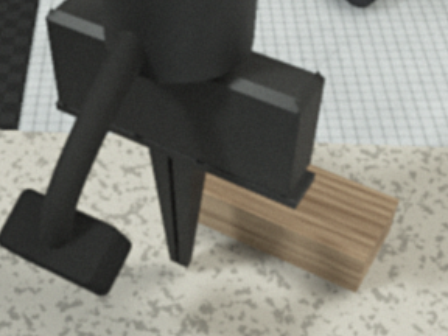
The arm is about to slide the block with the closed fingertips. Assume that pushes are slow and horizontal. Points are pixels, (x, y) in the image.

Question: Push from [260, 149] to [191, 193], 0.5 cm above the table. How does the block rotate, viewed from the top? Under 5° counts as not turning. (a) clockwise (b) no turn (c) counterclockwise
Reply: c
